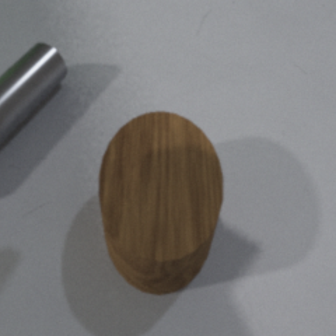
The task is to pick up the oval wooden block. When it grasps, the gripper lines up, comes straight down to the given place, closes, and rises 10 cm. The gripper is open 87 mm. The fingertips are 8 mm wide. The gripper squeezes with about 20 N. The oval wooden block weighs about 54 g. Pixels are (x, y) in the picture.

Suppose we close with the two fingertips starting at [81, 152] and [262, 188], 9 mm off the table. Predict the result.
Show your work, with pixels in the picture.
Way in: clear.
The fingers overlap it by 21 mm from their tips.
Width at the pads: 45 mm
Once gripped, the pads press on it about 20° from head-on.
Weight: about 54 g
Center of mass: [159, 199], 23 mm horizontally from the middle of where it's gripped
The pads can hold that.
Answer: It's held firmly, and lifts cleanly.
